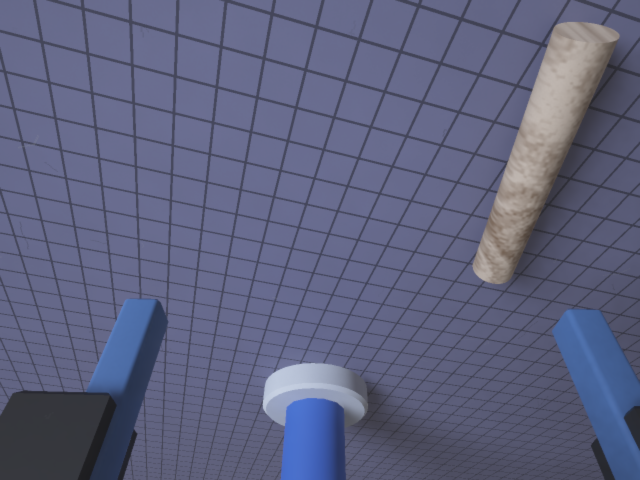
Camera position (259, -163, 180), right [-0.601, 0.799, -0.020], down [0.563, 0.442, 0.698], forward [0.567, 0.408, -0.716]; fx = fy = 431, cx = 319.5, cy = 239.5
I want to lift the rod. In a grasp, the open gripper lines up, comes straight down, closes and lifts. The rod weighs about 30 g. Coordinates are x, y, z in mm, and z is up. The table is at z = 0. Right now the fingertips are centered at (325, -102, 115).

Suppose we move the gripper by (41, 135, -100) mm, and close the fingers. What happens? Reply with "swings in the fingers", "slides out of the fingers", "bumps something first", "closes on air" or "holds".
closes on air

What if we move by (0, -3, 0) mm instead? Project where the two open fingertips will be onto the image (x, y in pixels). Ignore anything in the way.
(154, 304) and (549, 313)

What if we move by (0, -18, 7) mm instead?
(81, 305) and (522, 315)
